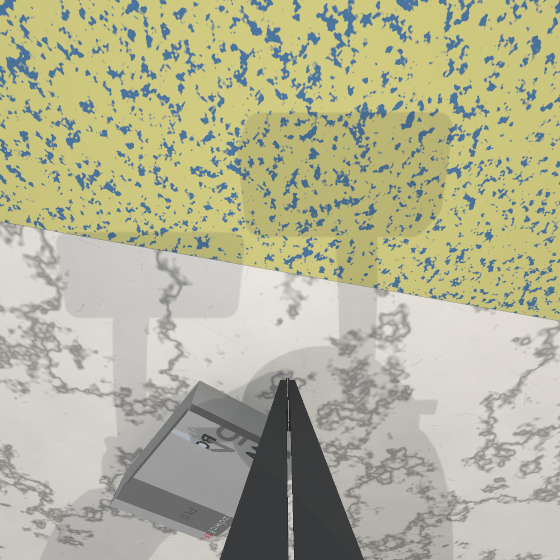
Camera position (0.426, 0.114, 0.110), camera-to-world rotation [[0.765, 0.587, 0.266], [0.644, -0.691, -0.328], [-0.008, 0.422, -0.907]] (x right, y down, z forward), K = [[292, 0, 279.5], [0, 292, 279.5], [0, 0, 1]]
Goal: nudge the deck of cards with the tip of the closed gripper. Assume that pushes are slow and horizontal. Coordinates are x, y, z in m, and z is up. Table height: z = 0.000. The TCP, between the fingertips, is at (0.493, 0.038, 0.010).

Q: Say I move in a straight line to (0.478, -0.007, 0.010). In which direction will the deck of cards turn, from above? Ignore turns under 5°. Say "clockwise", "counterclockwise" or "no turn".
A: counterclockwise

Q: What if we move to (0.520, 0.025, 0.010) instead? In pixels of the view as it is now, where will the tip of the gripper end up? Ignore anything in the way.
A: (311, 431)

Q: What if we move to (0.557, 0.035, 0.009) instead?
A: (376, 452)
